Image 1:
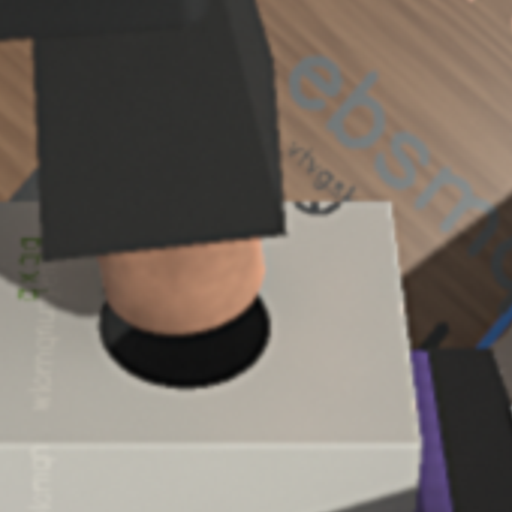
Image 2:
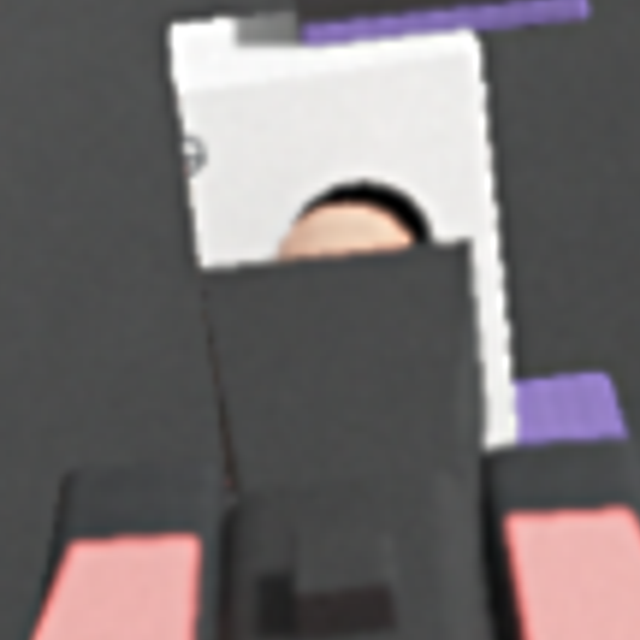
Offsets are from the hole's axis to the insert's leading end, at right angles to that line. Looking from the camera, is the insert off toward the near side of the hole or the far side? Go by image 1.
Far side
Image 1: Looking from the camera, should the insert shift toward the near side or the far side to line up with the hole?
Near side
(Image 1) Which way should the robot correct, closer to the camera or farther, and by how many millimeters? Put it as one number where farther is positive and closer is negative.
-1.5 mm
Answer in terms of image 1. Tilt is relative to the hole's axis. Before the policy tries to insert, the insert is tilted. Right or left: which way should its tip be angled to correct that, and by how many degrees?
Left, 8 degrees
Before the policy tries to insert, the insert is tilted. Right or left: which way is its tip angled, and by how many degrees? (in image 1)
Right, 8 degrees
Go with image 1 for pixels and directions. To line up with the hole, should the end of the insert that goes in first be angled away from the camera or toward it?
away
